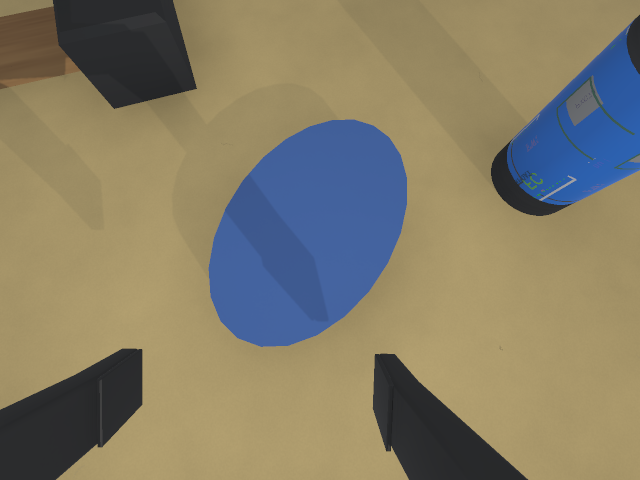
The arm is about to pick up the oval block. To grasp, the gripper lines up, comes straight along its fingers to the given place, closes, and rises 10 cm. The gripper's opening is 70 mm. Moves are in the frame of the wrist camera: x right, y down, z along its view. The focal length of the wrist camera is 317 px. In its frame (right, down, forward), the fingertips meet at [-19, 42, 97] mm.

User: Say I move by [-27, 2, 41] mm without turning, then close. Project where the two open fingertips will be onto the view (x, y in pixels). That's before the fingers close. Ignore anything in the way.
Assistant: [133, 341] and [296, 345]

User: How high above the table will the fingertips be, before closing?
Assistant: 8 mm

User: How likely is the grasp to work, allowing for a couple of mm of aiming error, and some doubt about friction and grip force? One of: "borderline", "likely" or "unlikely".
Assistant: unlikely

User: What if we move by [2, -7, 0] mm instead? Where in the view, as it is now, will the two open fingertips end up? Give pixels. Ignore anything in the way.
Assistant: [150, 354] and [380, 358]
